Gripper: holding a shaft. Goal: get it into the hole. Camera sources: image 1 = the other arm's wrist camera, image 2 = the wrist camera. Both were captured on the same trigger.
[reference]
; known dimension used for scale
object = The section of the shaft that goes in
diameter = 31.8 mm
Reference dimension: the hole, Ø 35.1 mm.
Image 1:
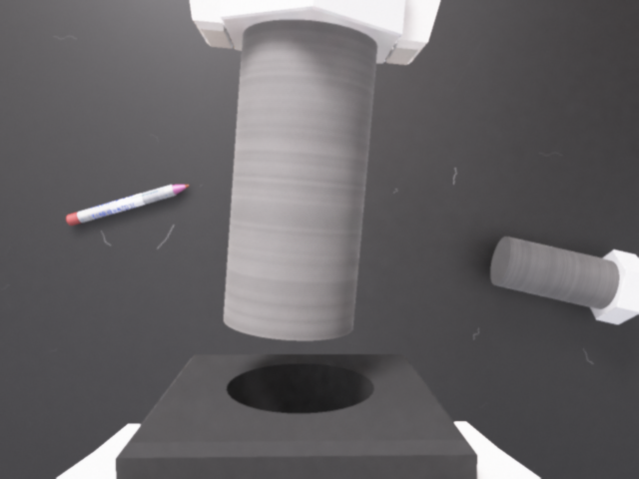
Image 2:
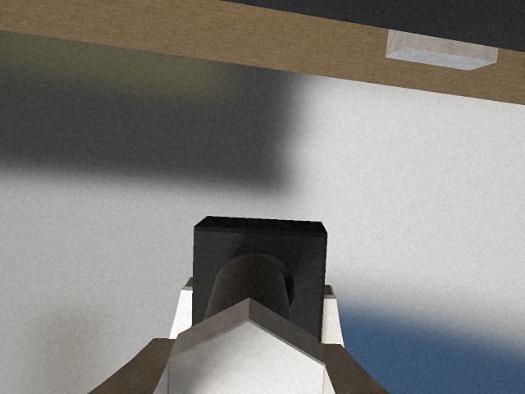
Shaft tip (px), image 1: [288, 322]
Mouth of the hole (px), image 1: [300, 385]
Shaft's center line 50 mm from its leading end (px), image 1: [304, 117]
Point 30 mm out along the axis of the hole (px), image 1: [301, 260]
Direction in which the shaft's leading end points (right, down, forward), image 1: [-0.08, 0.99, 0.08]
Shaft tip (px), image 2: [249, 288]
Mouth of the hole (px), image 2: [258, 288]
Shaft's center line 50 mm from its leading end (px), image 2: [247, 343]
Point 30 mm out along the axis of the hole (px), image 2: [253, 312]
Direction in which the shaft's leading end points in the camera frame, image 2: [-0.02, -0.14, 0.99]
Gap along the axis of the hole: 14.3 mm
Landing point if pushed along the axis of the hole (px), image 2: [252, 279]
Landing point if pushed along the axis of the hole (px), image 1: [288, 378]

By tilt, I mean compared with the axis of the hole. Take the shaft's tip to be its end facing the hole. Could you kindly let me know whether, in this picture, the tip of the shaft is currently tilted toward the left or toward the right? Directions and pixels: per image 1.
The tip is tilted toward the left.

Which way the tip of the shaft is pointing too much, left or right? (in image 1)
It points too much to the left.

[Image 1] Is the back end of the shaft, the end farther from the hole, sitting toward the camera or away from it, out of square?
Toward the camera

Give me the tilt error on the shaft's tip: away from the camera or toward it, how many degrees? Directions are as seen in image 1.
Away from the camera, 2°

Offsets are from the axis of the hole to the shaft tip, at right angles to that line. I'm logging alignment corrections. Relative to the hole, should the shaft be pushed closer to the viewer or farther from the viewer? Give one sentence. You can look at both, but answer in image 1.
It should be pushed closer to the viewer.

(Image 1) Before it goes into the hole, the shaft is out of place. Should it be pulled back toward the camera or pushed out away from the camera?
Pulled back
